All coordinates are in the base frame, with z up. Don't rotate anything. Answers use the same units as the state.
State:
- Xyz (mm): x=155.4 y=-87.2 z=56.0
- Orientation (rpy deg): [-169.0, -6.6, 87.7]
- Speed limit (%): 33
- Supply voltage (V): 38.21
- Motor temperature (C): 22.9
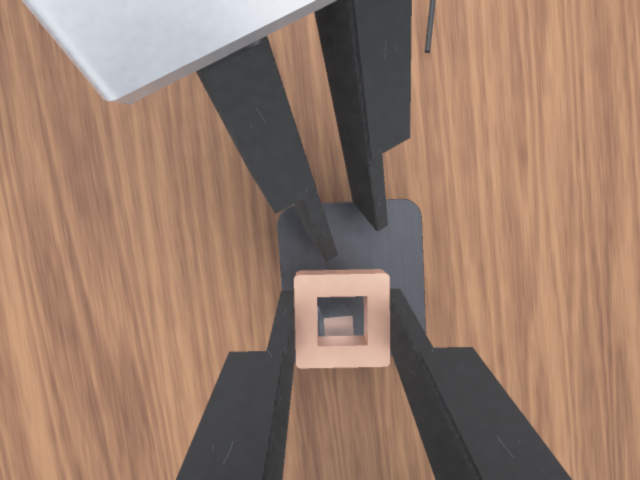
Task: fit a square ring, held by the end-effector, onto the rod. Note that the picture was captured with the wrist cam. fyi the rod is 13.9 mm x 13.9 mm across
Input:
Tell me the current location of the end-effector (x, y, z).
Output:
x=155.4 y=-87.2 z=56.0

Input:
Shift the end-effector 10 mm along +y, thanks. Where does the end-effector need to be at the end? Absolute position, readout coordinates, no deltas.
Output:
x=155.4 y=-77.2 z=56.0
